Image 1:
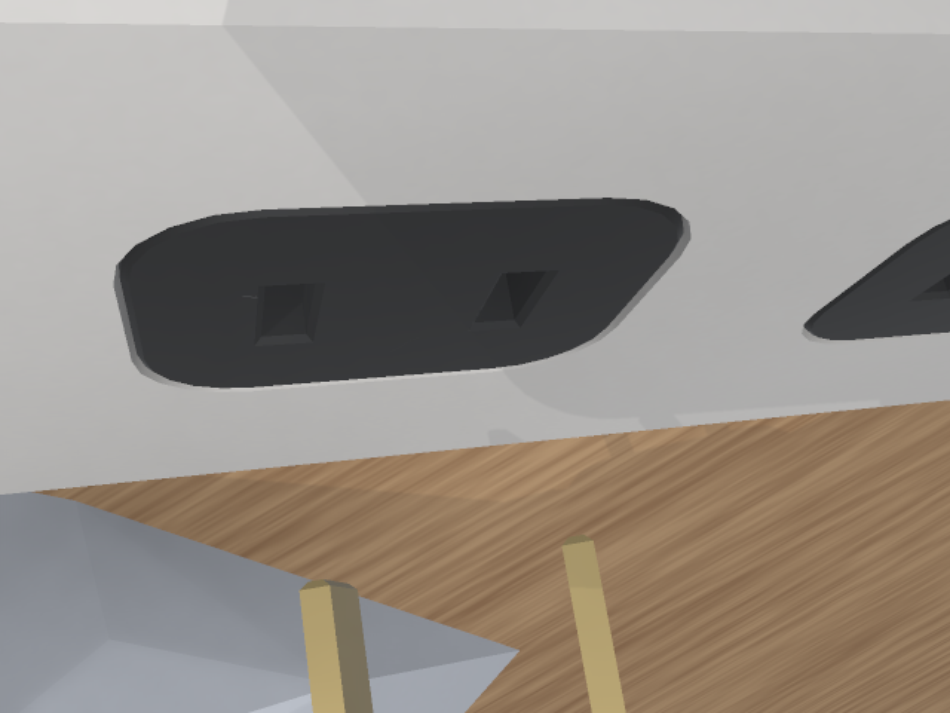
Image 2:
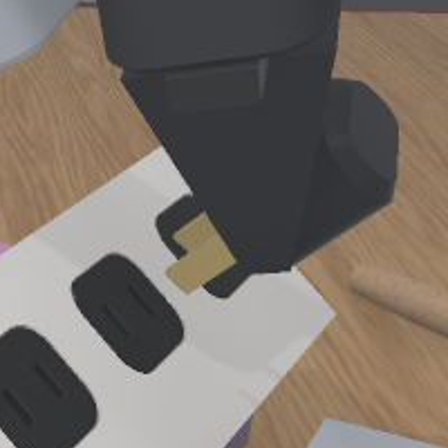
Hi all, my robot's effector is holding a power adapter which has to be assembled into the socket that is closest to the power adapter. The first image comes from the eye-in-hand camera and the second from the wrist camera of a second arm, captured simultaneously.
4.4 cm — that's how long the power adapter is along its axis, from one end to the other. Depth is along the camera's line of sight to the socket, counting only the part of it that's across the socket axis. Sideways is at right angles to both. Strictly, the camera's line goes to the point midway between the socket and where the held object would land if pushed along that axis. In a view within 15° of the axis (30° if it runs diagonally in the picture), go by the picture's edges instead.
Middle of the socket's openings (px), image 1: (402, 309)
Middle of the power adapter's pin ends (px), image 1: (451, 561)
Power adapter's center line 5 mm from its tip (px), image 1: (467, 663)
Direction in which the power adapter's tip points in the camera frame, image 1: [-0.16, -0.95, 0.26]
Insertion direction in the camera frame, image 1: [-0.16, -0.93, 0.32]
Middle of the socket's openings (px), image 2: (130, 311)
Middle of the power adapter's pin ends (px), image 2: (179, 264)
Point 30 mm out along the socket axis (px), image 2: (243, 220)
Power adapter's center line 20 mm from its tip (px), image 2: (263, 206)
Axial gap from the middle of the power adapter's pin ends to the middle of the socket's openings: 14.4 mm
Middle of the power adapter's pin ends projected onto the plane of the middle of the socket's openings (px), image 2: (127, 306)
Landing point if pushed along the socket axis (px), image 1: (411, 301)
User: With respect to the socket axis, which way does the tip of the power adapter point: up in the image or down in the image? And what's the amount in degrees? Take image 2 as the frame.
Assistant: 4° up
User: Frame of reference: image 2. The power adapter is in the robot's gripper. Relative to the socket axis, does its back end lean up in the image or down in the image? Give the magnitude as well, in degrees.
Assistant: 4° down
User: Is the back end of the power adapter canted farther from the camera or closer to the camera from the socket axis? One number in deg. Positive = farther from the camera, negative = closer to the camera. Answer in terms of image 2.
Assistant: 1
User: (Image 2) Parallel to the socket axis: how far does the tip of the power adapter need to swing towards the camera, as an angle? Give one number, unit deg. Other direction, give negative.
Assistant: -1
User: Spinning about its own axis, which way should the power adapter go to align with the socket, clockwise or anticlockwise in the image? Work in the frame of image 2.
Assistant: It should go clockwise.
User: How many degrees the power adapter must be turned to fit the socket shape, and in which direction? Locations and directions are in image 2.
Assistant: 19° clockwise
